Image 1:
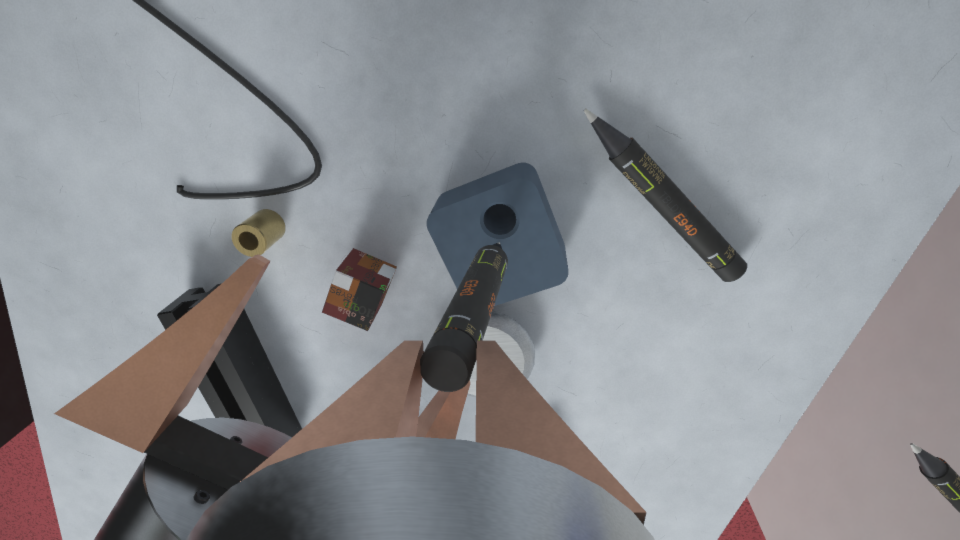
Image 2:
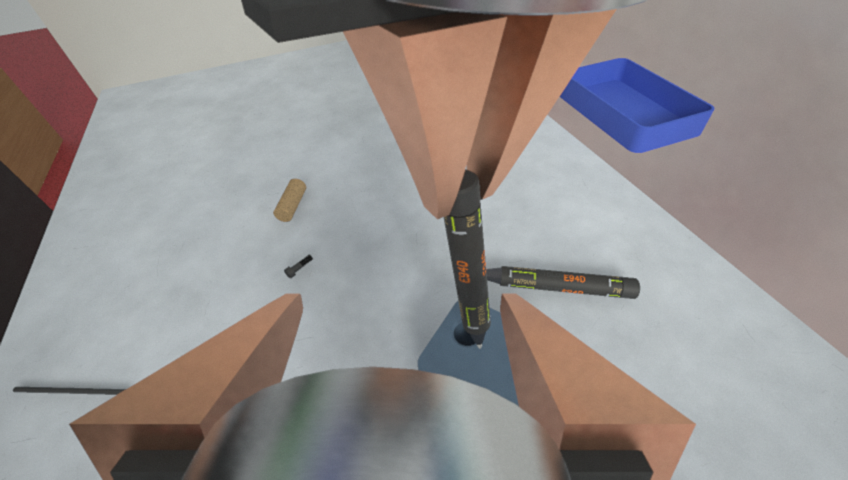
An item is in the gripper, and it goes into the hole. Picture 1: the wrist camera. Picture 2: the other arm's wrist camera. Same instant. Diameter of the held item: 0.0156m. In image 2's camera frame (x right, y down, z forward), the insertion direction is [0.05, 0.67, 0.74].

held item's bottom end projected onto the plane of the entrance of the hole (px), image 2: [479, 347]
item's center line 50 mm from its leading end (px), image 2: [473, 298]
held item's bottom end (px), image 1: [498, 243]

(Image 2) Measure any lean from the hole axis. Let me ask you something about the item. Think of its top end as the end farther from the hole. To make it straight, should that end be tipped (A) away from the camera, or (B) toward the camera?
B
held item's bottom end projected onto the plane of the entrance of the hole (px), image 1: [498, 243]
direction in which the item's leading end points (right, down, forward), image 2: [0.17, 0.70, 0.70]
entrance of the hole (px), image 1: [499, 220]
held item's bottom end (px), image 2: [479, 347]
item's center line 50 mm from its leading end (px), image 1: [484, 278]
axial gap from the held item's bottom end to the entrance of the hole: 0 mm

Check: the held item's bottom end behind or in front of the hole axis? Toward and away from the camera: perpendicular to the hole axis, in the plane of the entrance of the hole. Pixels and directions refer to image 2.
in front

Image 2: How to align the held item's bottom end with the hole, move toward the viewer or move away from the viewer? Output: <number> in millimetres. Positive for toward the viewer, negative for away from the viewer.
-9
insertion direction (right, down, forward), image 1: [0.09, -0.44, 0.89]
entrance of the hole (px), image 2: [467, 332]

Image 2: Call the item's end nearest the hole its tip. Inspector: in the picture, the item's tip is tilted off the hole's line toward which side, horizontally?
Right

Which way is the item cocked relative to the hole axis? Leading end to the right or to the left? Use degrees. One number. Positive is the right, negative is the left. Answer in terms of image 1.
5
